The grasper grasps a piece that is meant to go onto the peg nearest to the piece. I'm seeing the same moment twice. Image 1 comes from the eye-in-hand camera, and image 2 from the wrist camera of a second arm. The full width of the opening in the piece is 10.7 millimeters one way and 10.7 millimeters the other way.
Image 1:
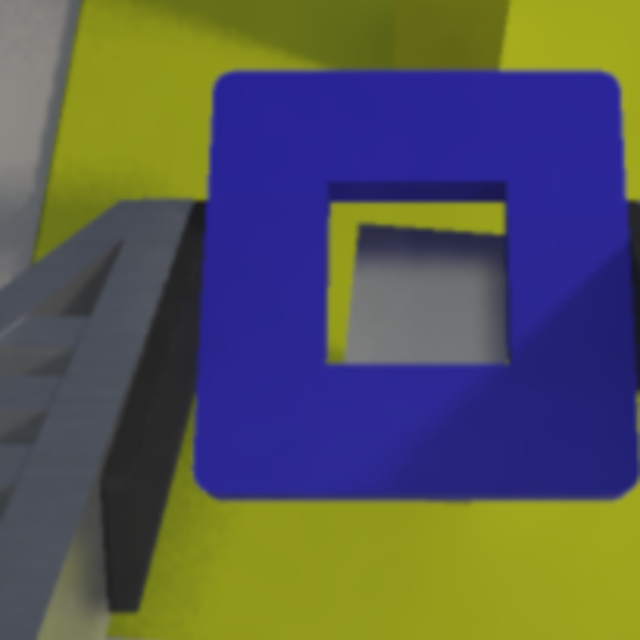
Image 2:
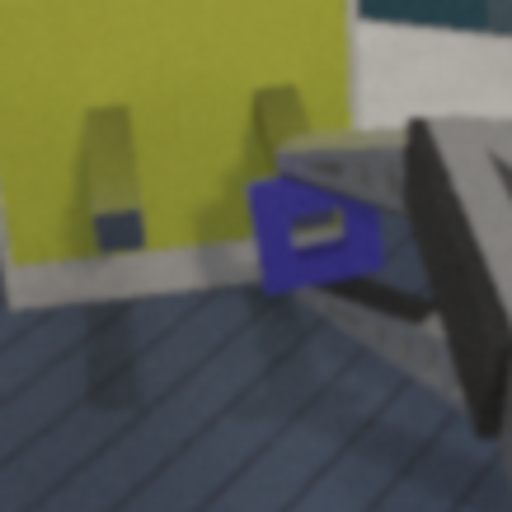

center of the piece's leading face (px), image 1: (416, 288)
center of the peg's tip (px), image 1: (429, 304)
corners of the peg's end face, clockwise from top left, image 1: (358, 222), (513, 235), (504, 390), (342, 377)
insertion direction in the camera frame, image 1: [-0.02, 0.43, 0.90]
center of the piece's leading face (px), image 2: (314, 221)
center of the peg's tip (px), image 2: (310, 208)
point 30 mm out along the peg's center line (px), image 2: (339, 293)
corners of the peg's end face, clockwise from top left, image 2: (285, 191), (334, 184), (335, 225), (287, 231)
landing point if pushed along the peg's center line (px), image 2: (310, 212)
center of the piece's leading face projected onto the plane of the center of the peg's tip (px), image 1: (416, 303)
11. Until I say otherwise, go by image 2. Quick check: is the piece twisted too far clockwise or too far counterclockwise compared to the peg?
counterclockwise
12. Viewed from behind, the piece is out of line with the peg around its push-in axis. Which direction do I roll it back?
Clockwise
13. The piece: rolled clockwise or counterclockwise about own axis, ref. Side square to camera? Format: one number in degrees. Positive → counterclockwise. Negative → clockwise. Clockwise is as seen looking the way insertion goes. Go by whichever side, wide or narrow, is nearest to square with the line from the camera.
-12.7
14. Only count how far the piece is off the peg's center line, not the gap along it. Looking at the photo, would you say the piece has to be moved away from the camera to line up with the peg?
No
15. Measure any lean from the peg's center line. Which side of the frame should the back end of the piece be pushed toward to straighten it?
Left
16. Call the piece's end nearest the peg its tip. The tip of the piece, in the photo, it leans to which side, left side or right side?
left
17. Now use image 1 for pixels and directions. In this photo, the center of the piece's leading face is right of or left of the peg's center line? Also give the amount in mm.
left, 1 mm
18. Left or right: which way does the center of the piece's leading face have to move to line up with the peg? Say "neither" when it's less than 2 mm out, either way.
neither
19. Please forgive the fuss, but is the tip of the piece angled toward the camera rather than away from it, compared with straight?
No
